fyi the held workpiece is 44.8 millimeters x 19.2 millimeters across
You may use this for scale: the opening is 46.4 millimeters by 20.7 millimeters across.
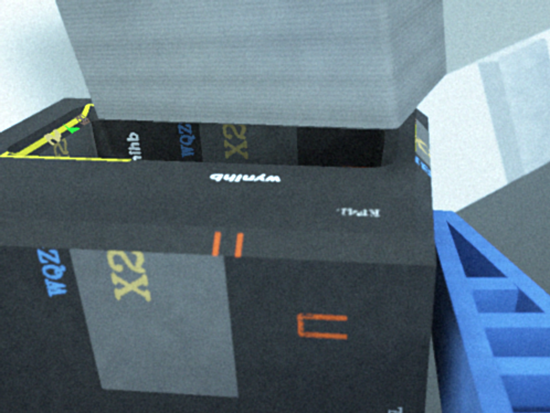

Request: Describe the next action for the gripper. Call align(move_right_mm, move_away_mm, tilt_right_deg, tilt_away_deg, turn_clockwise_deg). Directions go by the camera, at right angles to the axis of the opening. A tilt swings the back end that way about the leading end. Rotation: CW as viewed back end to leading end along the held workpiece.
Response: align(-7.2, 2.0, 9, 3, -19)
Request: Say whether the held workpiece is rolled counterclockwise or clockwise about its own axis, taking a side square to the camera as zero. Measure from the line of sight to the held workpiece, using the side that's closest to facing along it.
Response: Clockwise
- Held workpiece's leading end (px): (268, 97)
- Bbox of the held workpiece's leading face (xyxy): [95, 73, 449, 131]
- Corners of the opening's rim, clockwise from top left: (18, 150), (90, 107), (386, 115), (379, 162)
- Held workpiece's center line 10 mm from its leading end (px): (251, 21)
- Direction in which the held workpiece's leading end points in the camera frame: [0.14, 0.83, 0.54]
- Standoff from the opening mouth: 5.0 mm
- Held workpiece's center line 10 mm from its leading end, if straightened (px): (263, 19)
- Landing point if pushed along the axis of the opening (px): (270, 133)
